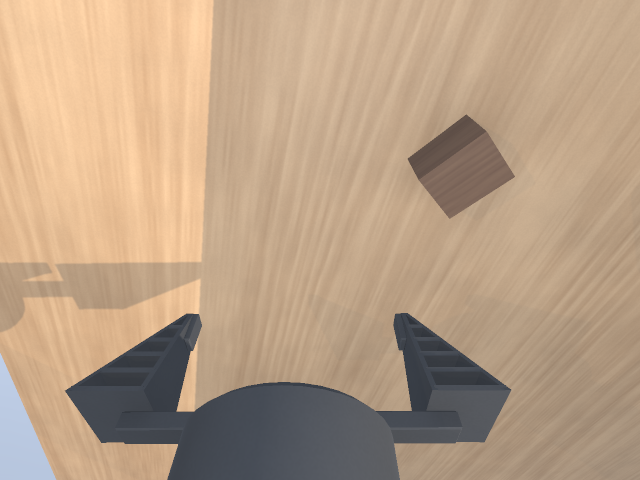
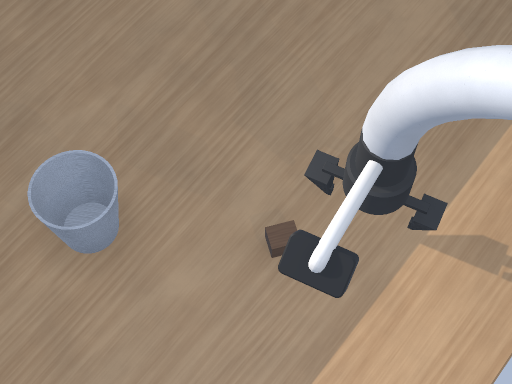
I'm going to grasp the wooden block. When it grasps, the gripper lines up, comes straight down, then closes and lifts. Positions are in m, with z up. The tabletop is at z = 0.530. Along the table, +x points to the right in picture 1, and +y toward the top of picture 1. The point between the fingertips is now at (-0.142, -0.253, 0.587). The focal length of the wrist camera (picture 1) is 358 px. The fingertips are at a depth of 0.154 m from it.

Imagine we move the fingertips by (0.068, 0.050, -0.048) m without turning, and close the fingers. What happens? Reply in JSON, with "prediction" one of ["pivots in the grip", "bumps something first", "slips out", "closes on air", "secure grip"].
{"prediction": "secure grip"}

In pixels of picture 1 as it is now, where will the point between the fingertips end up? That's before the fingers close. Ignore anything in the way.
(447, 164)

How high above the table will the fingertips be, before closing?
0.009 m

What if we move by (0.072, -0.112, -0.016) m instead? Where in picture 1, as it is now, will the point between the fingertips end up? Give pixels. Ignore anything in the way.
(415, 421)

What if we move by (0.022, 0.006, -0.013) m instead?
(347, 288)

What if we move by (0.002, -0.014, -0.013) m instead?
(304, 319)

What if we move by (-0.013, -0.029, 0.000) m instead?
(272, 360)

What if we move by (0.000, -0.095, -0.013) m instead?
(304, 412)

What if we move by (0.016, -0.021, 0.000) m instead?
(333, 350)

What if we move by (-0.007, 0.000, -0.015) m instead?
(284, 295)
